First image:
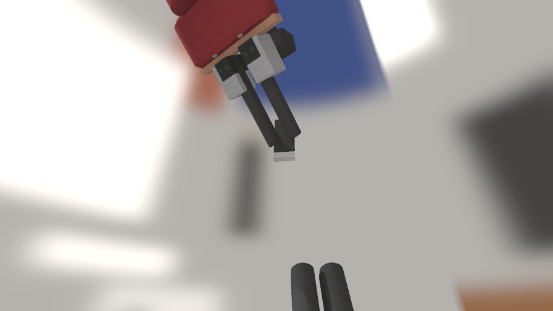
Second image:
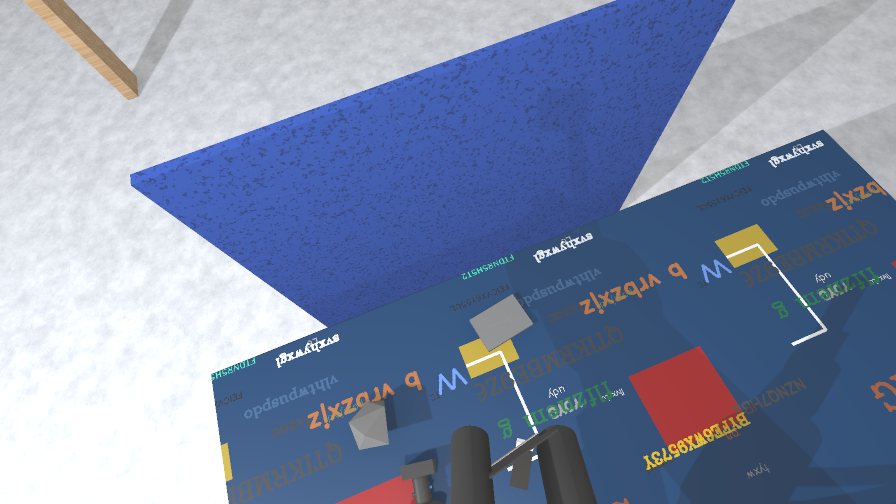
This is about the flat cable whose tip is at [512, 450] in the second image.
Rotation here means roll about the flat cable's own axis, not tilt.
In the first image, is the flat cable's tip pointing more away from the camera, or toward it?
Toward
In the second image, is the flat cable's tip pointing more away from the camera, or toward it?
Away
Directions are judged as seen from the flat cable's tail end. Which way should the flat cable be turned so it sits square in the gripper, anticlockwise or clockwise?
Clockwise
